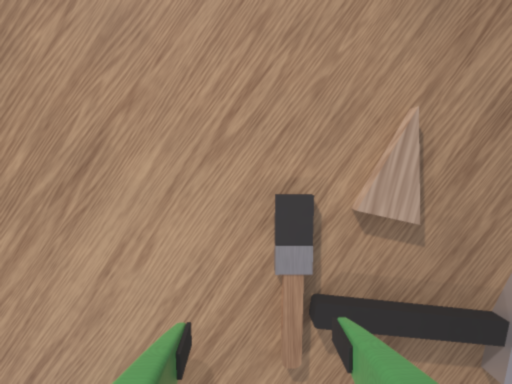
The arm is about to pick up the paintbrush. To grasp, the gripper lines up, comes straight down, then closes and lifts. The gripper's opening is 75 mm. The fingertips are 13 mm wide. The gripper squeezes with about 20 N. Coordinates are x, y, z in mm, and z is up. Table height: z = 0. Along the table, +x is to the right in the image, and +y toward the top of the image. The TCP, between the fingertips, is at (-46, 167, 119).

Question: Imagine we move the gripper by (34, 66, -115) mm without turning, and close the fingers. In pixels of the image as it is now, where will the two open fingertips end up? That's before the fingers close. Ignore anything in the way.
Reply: (251, 189) and (335, 187)

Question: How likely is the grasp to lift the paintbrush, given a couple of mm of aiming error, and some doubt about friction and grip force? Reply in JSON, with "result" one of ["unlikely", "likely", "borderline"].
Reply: {"result": "borderline"}
